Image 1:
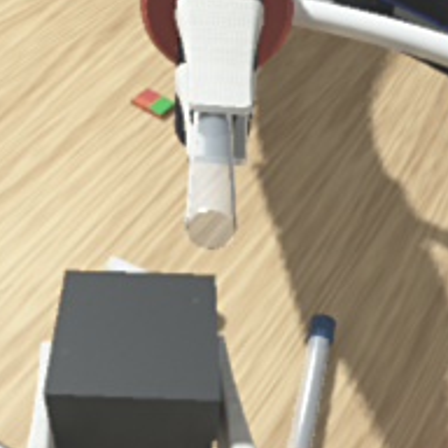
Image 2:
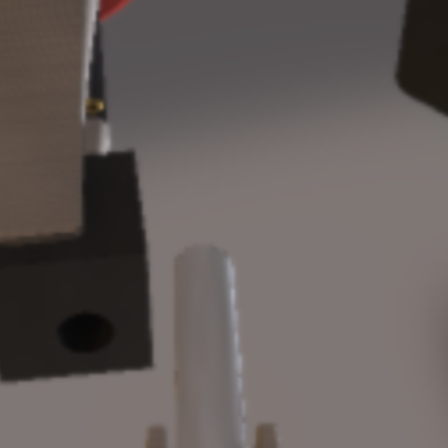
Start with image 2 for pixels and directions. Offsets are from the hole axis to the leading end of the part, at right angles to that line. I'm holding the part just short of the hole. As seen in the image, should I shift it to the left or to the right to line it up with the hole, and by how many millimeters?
To the left, 23 mm

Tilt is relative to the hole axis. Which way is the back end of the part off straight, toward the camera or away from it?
Toward the camera, by 3.3°.

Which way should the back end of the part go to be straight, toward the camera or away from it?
Away from the camera, by 3.3°.

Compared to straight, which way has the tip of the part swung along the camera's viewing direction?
Away from the camera

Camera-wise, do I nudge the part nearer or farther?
farther

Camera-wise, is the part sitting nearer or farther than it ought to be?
nearer

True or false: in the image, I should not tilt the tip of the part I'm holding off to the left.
False

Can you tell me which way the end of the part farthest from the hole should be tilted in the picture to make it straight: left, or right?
Right

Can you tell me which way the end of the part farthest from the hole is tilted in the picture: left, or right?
Left
